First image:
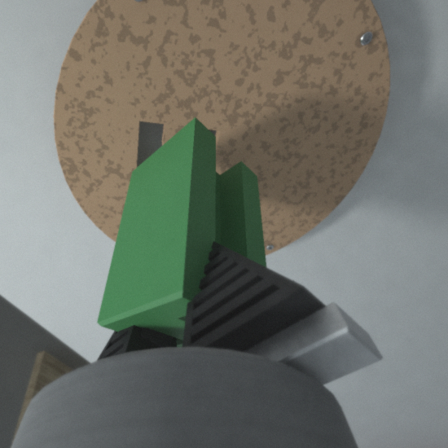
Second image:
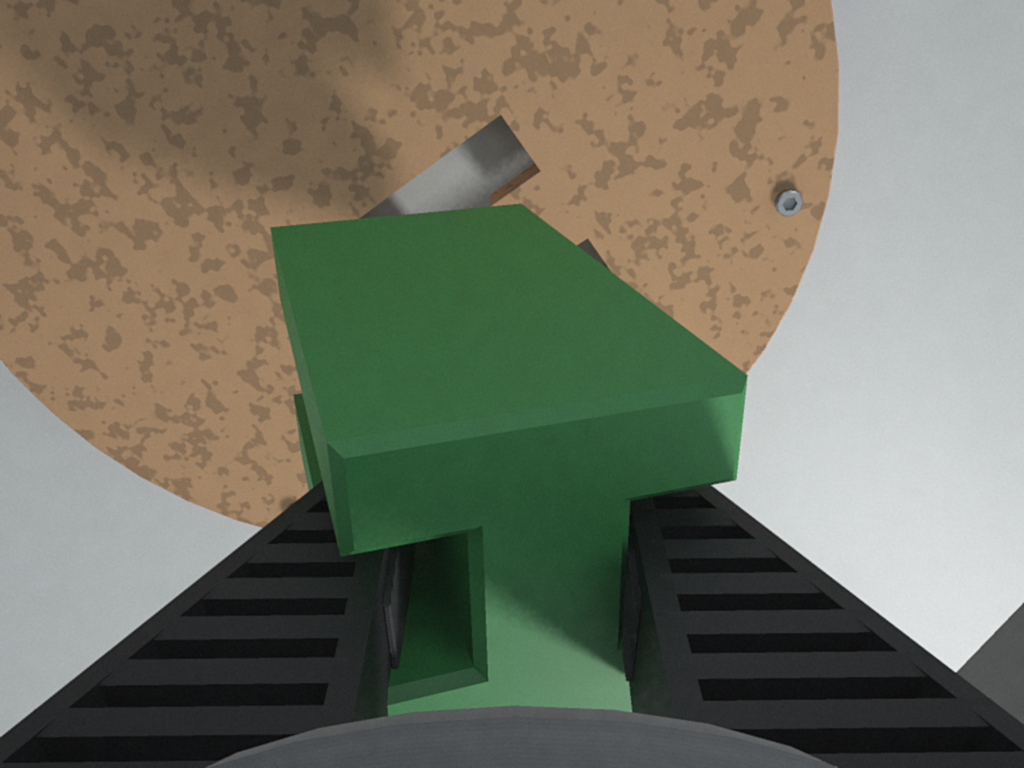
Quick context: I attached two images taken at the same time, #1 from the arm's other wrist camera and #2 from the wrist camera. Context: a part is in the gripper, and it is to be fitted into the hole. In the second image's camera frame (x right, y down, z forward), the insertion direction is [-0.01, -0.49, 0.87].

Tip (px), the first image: x=194, y=172
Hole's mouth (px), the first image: x=175, y=164
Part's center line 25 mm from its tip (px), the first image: x=191, y=213
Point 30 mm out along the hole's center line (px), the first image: x=180, y=193
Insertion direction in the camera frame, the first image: [-0.10, -0.66, 0.75]
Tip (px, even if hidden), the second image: x=407, y=330
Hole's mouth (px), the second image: x=477, y=265
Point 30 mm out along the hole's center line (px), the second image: x=472, y=330
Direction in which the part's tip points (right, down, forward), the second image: [-0.30, -0.41, 0.86]
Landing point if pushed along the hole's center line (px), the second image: x=420, y=272
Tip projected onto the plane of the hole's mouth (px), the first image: x=187, y=147
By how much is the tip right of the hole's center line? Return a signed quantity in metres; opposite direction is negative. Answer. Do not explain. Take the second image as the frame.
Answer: -0.0108
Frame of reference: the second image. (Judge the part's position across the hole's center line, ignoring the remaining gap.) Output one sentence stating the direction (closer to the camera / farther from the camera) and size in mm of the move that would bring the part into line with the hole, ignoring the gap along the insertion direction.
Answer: Move it 3.3 mm closer to the camera.
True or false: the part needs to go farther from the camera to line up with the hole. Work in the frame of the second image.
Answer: False
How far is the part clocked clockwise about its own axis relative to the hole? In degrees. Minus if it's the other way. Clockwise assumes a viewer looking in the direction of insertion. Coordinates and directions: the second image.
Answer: 35
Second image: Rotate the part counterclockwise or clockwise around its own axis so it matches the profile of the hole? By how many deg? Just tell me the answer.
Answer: 35° counterclockwise
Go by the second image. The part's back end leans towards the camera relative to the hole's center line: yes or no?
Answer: Yes
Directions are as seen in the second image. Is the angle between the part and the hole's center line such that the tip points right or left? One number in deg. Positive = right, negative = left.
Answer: -16
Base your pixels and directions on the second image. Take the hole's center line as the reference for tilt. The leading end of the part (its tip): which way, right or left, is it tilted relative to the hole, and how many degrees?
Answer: Left, 16°
